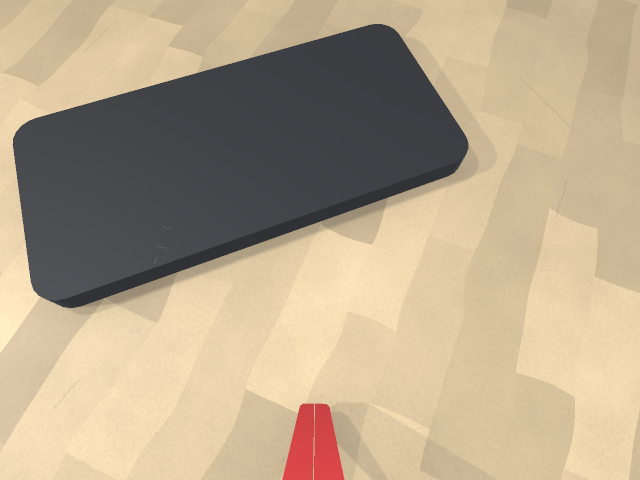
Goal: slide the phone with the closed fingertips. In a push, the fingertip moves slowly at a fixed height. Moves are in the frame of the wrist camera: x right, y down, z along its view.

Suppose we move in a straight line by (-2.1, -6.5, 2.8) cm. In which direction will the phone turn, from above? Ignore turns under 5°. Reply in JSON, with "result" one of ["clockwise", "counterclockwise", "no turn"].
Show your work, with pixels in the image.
The push goes from (314, 410) to (251, 181).
In the image, it goes mostly up.
The center of mass is at (244, 147).
The push's line passes through the center of mass.
Pushing up, through the center of mass, slides it with almost no turn.
Answer: {"result": "no turn"}
